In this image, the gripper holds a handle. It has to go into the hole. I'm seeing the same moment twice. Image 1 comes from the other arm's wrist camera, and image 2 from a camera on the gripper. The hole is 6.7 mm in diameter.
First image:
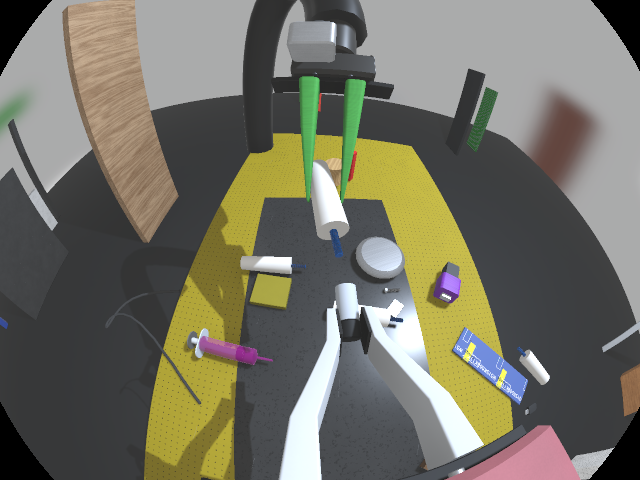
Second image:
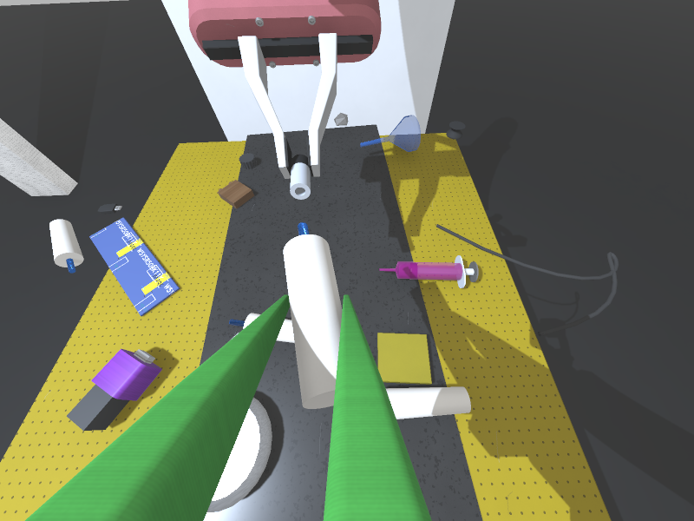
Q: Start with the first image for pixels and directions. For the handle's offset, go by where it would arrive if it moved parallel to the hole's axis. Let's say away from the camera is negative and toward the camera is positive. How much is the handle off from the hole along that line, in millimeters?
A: -4.2 mm

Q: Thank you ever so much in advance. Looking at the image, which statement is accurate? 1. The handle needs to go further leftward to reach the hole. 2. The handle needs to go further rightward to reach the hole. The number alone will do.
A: 2

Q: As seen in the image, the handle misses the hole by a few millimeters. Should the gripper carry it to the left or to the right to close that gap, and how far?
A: To the right, 1.7 mm

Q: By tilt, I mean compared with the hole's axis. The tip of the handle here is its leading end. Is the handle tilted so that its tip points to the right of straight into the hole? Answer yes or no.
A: yes

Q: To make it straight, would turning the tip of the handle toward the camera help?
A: Yes

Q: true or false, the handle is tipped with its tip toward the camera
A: false

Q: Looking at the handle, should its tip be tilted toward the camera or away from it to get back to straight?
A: toward
